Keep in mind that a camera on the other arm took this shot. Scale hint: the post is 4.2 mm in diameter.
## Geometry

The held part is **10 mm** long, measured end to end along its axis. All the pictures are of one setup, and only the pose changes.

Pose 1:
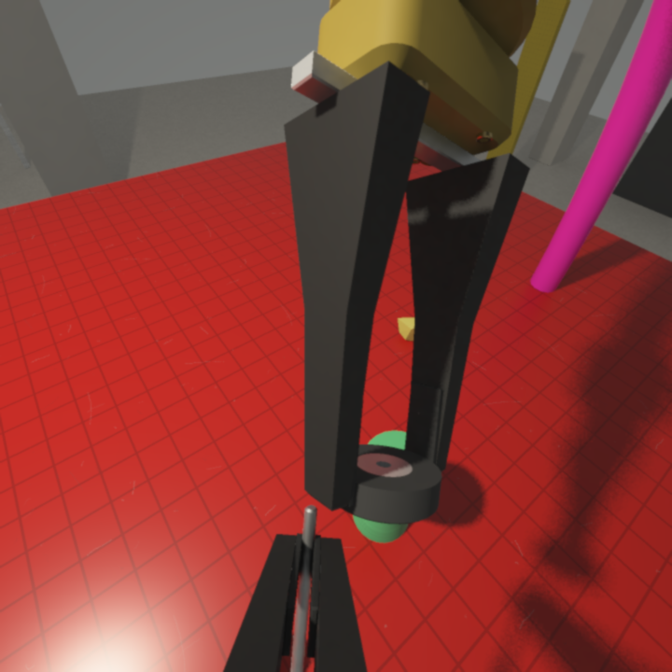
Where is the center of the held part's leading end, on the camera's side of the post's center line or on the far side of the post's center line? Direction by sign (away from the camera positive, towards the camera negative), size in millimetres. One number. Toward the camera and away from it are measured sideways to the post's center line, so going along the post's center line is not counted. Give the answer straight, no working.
6.4

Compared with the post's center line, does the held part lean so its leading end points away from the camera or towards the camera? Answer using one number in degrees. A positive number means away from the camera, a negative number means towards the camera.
0
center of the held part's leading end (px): (380, 493)

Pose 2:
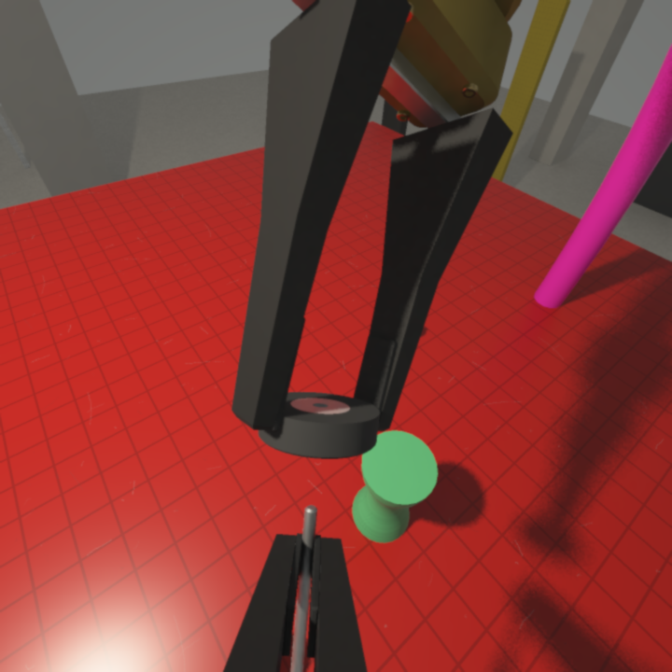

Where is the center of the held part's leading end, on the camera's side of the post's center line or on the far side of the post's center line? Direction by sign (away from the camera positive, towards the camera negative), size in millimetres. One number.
0.0

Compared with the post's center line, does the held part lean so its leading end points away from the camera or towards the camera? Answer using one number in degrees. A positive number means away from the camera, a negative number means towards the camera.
0
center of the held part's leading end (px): (317, 436)

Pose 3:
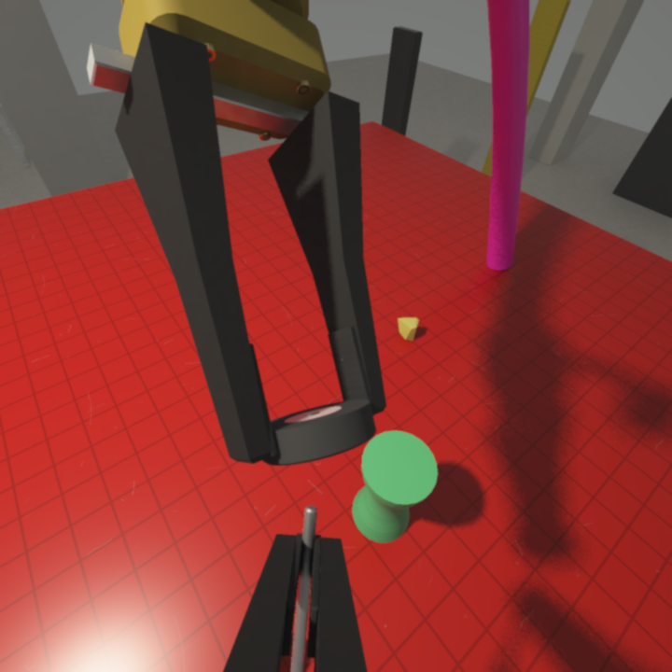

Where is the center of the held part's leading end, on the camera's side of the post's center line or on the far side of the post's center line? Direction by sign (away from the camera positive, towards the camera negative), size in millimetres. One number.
0.9

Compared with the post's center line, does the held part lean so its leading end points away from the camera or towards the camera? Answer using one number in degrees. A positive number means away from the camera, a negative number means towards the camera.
-7
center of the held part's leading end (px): (320, 445)

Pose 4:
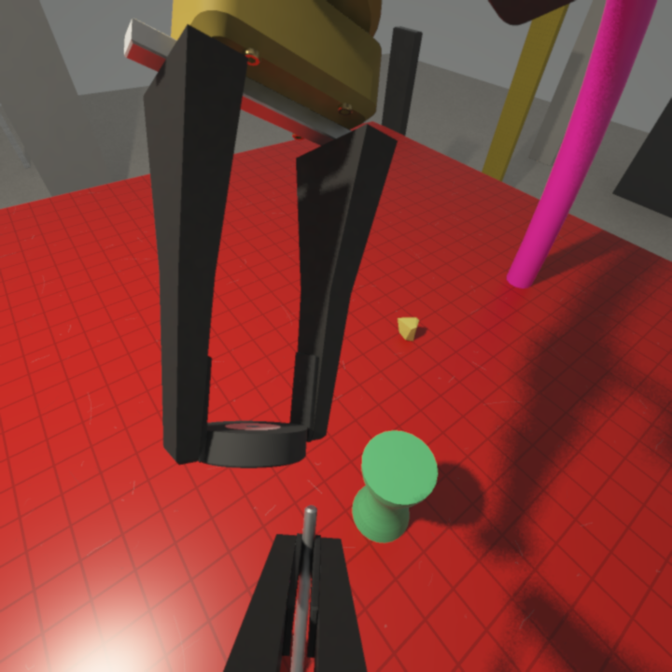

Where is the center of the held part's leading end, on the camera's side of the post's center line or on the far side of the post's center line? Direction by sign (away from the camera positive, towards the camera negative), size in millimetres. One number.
11.2

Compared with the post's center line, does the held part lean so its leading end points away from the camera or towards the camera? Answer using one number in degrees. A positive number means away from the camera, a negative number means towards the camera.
-11
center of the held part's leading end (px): (251, 456)

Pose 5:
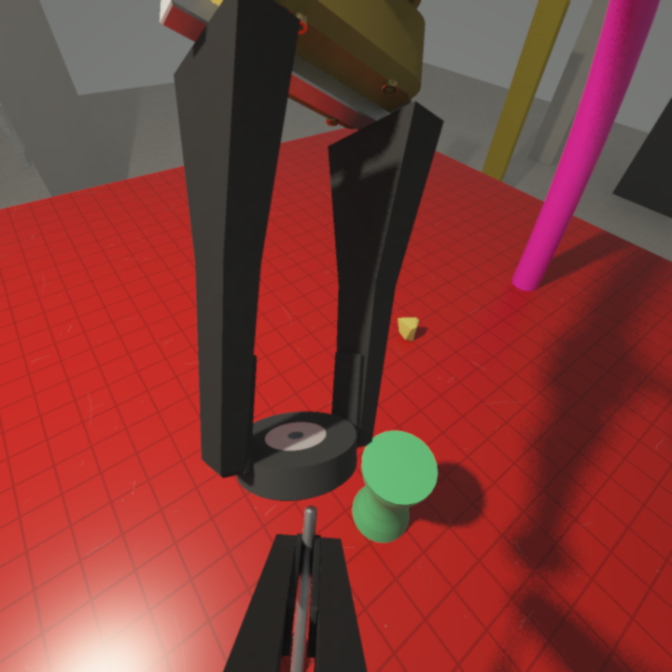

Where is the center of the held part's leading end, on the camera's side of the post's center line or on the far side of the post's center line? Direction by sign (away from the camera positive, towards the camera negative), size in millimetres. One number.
-1.7

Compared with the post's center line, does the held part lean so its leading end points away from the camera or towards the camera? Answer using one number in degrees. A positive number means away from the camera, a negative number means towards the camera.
8
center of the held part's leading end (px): (297, 465)

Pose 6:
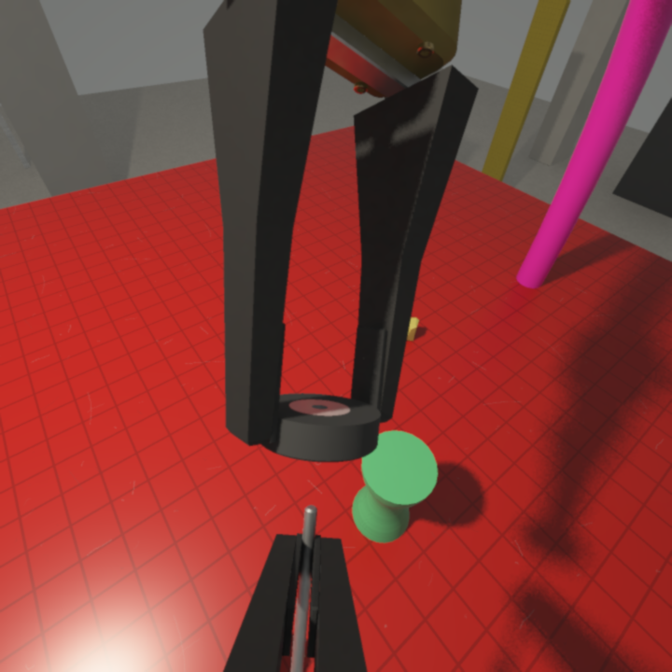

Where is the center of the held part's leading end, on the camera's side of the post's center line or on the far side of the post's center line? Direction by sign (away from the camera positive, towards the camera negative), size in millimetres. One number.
-3.3

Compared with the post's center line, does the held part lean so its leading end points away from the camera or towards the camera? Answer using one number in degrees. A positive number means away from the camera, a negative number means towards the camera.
0
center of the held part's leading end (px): (316, 439)

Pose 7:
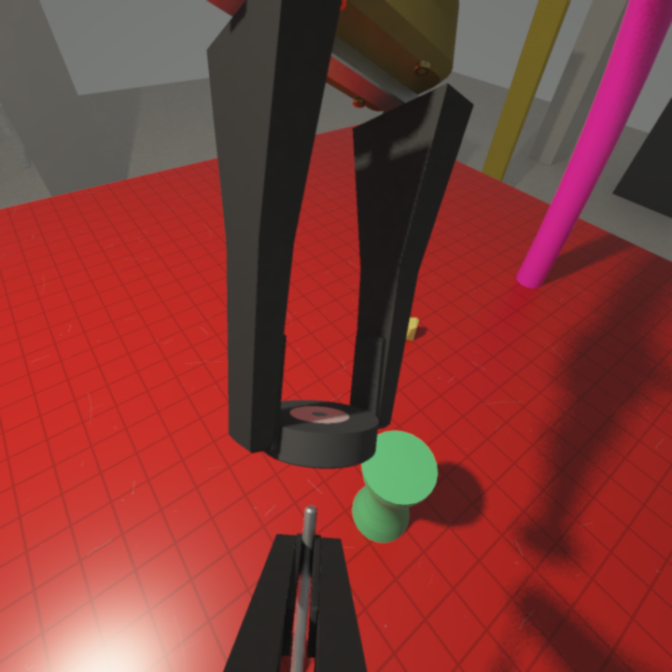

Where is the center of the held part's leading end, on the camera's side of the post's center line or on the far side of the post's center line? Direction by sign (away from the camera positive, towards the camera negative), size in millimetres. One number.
0.0

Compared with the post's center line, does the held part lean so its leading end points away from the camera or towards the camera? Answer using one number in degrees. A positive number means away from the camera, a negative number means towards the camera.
0
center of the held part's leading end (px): (316, 445)

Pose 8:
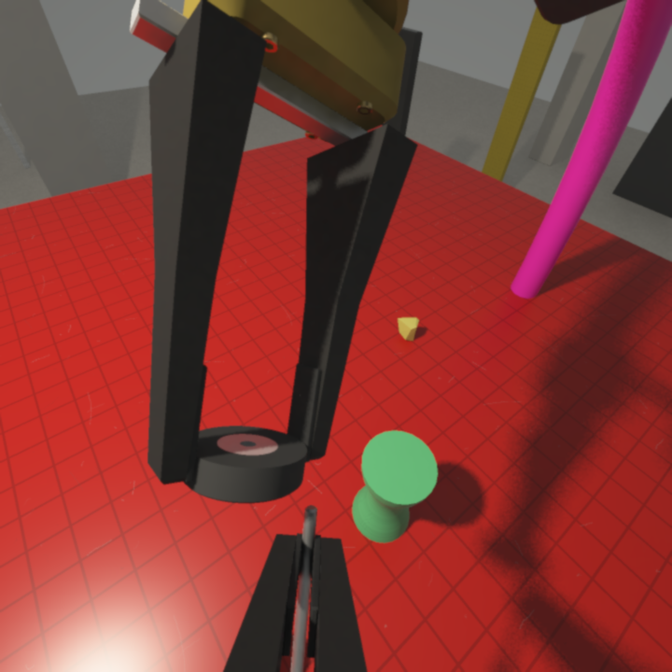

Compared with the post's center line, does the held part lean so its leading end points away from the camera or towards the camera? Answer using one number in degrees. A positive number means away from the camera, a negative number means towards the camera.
-1
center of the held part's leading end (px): (243, 475)
